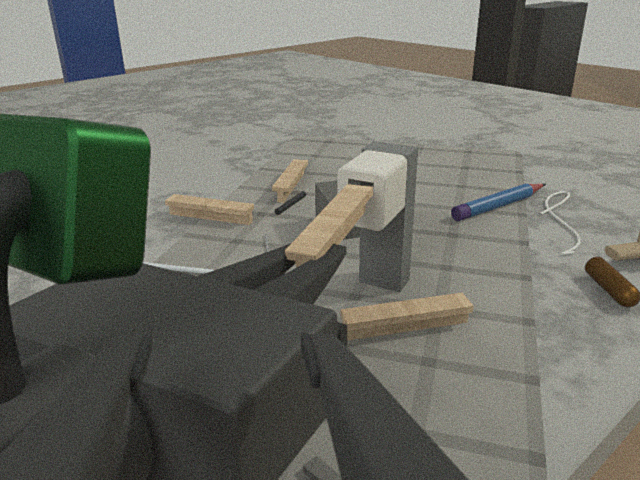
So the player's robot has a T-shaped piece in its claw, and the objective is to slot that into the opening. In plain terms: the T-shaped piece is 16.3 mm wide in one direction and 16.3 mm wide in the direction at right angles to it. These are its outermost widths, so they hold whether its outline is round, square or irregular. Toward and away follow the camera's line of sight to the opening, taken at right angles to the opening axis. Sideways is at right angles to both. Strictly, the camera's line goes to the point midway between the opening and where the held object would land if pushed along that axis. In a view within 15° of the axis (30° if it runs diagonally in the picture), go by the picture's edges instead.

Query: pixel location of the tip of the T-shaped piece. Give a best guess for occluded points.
(360, 197)
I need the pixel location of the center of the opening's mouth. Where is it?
(360, 193)
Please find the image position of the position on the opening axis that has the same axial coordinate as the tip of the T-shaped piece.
(357, 196)
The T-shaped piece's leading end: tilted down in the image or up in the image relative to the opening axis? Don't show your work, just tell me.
up
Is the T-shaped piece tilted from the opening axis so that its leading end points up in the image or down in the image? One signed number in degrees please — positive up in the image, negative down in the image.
5
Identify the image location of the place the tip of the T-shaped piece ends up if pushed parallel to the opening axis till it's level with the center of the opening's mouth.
(363, 195)
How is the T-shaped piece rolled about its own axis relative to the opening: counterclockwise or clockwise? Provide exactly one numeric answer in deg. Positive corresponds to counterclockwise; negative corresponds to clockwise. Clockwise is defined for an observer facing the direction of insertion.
2
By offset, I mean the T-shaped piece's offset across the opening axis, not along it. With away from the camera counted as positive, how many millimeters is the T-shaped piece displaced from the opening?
-1.2 mm
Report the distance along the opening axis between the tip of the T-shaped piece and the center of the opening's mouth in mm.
4.8 mm
